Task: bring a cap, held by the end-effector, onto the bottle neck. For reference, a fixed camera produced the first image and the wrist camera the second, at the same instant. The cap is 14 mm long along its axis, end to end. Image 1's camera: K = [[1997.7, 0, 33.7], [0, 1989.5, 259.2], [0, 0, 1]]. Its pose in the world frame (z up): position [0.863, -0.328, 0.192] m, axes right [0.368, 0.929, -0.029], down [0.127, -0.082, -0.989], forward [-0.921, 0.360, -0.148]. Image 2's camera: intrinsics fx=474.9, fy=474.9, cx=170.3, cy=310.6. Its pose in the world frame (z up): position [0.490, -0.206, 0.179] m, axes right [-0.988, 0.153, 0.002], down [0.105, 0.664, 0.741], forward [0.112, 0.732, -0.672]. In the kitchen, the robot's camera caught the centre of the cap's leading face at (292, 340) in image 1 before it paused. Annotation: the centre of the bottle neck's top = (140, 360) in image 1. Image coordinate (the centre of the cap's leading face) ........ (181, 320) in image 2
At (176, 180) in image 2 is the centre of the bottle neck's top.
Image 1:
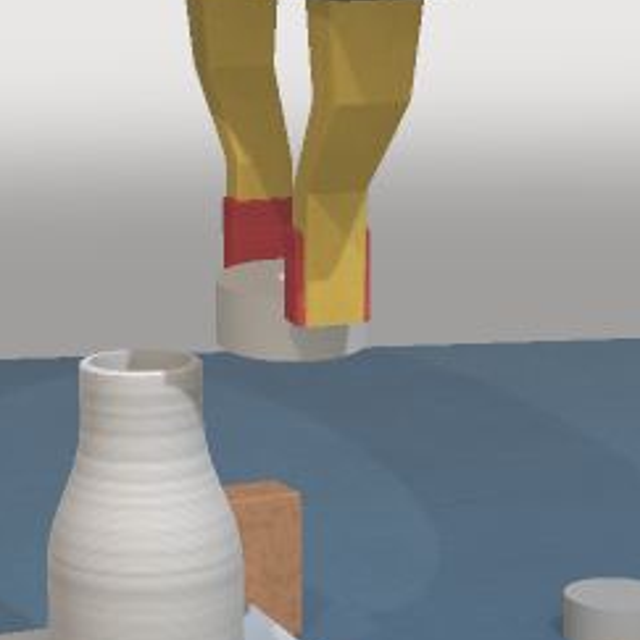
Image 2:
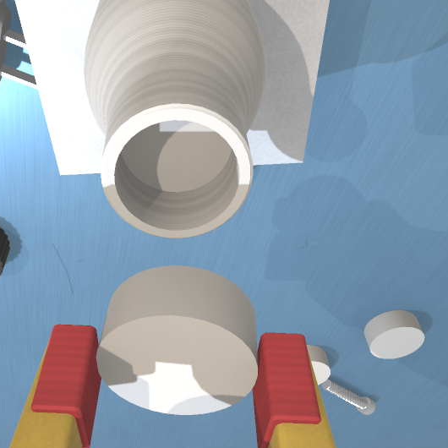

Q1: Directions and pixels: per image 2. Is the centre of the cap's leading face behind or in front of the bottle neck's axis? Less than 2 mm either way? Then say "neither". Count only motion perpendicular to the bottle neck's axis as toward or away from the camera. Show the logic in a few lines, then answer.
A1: Image 2: leading end at (181, 320), bottle neck at (176, 180)
Image 1: leading end at (292, 340), bottle neck at (140, 360)
Let g be the gap along the axis, d the offset away from image 2's camera, and s the offset to the right in image 2
s ≈ 0.3 mm
In image 2 it looks 29.3 mm out along the axis: 0.54 g + 0.84 d = 29.3
In image 1 it looks 3.7 mm out along the axis: 0.98 g + 0.06 d + 0.19 s = 3.7
Solving: g = 1.6 mm, d = 33.8 mm
Answer: behind
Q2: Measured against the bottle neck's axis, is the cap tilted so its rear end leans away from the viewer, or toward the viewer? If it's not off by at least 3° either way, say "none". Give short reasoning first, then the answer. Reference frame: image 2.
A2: If it were straight, the cap would be seen about 49° from end-on
It's seen about 47° from end-on
Its rear end leans 49 - 47 = 2° toward the viewer, so its leading end points away from the viewer
Answer: none
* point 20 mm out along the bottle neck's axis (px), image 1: (138, 265)
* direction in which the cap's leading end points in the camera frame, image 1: [0.04, 0.97, 0.25]
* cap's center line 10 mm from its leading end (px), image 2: (177, 356)
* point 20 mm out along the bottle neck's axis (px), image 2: (178, 260)
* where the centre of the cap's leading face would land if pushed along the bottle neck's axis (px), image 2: (181, 314)
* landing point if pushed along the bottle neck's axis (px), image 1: (292, 348)
